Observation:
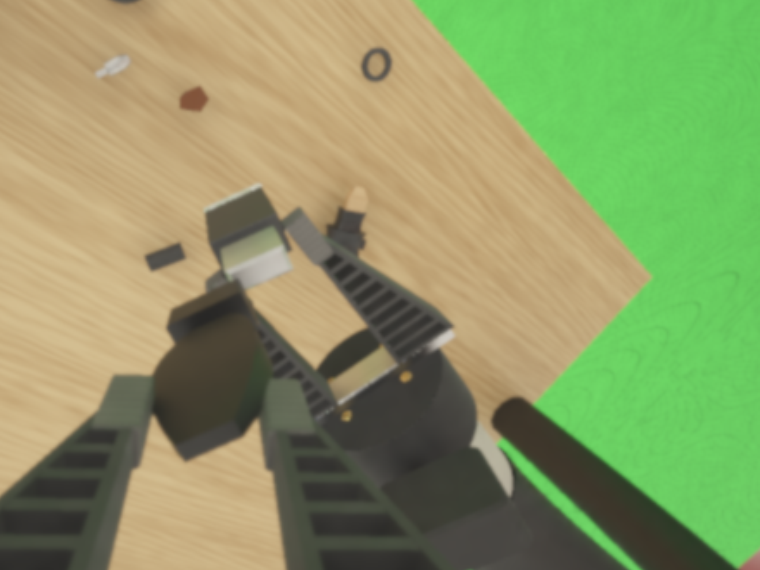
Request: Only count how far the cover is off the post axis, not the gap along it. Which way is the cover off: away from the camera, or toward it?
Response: away
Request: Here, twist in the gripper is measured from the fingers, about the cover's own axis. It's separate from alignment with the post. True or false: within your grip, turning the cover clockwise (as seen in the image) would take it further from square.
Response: False
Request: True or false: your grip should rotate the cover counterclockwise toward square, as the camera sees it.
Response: False
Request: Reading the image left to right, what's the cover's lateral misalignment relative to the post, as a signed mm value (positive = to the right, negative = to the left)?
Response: -19 mm
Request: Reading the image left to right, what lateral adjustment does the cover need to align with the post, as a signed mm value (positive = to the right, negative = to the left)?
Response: +19 mm
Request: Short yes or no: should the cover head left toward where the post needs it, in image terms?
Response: No
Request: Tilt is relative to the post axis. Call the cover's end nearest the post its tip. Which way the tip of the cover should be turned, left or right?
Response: It should be turned to the left.
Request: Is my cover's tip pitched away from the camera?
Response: Yes.
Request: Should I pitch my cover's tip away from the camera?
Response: No.
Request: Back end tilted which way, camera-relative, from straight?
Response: Toward the camera.
